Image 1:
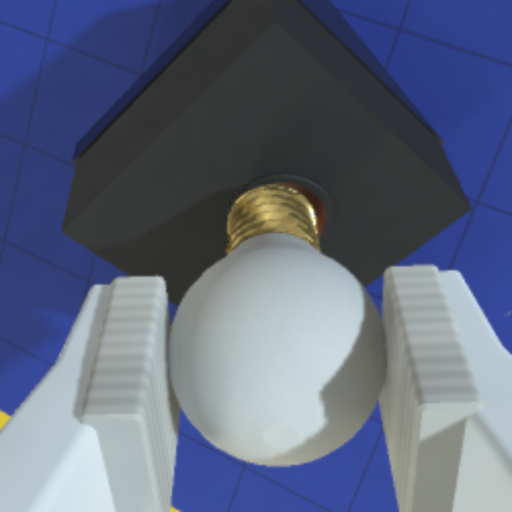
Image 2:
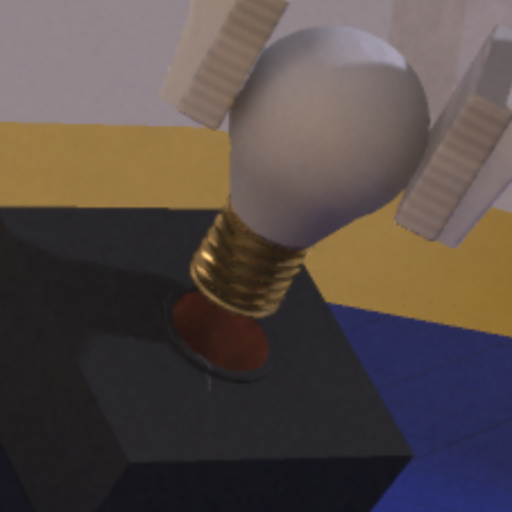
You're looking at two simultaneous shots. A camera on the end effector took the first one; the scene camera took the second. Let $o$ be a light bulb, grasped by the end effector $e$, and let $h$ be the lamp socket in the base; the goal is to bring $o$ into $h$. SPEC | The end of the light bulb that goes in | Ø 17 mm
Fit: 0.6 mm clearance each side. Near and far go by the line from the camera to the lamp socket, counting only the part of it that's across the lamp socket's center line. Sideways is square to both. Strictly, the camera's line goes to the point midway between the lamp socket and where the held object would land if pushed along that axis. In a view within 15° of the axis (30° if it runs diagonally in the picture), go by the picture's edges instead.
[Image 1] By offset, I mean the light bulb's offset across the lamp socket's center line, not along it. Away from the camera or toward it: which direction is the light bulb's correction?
Away from the camera.
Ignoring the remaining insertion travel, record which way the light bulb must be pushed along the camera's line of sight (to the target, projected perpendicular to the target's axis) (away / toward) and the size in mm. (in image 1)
Away, 5 mm
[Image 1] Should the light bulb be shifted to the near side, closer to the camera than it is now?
No
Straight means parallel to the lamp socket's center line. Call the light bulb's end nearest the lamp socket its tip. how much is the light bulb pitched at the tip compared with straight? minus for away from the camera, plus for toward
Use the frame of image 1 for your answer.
-4°
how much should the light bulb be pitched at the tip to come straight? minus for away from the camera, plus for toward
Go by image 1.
+4°
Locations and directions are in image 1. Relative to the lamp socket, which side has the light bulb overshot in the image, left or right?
Left
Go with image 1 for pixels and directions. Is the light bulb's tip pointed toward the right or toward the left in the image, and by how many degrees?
Toward the right, 3°
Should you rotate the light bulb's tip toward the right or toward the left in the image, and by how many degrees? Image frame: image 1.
Toward the left, 3°
